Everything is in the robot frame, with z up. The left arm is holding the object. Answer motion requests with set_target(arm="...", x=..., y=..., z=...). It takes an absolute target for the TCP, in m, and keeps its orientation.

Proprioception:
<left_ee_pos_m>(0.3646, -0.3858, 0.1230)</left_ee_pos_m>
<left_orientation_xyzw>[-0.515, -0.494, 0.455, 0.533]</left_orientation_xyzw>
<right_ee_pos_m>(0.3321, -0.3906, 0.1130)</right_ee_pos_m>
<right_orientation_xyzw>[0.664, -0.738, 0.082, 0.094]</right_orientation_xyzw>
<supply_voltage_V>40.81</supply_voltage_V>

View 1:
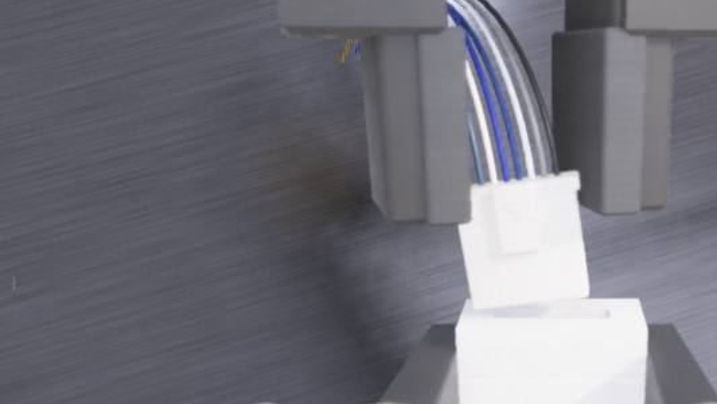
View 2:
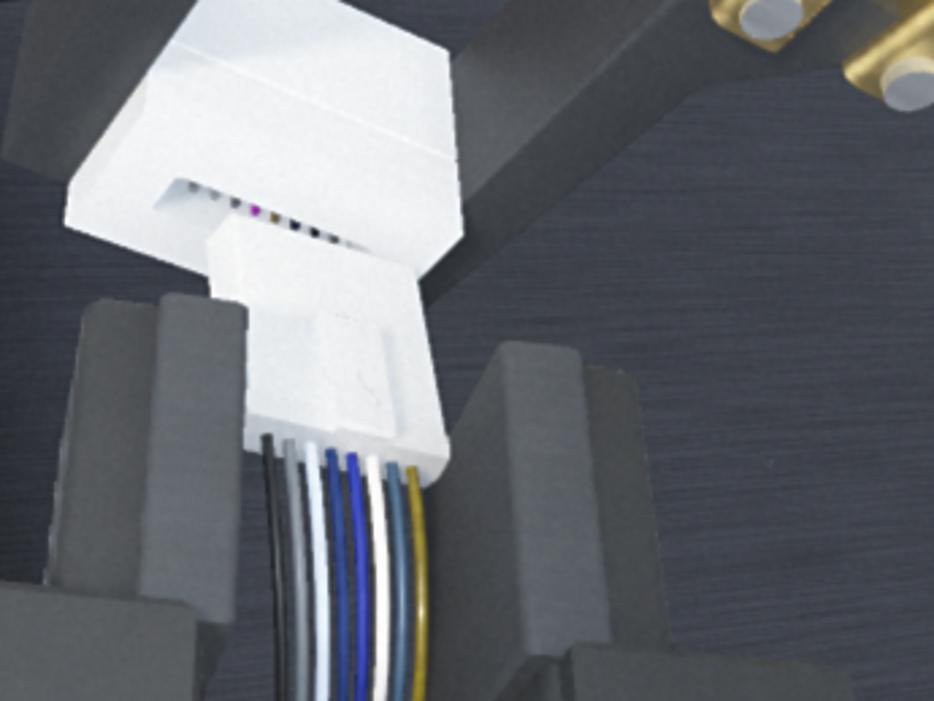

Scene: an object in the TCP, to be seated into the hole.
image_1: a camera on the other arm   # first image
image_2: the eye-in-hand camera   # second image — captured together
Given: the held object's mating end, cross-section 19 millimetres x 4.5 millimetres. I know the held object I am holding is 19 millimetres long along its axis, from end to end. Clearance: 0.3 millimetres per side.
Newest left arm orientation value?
[-0.515, -0.494, 0.455, 0.533]
